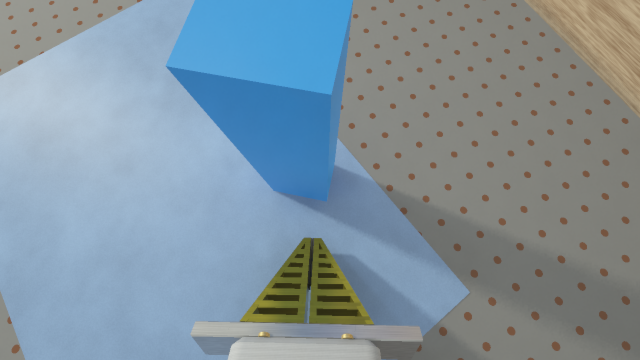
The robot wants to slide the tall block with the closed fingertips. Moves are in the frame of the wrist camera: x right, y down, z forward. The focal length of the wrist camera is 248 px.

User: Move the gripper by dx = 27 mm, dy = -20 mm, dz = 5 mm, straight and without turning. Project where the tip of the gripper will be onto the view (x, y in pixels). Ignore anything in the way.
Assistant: [354, 207]

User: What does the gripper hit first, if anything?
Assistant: Nothing

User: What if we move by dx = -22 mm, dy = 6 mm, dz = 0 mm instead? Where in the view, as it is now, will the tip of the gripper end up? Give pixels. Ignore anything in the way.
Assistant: [277, 250]

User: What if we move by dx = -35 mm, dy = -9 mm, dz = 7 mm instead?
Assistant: [259, 224]

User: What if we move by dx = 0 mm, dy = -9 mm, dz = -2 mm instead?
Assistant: [312, 227]
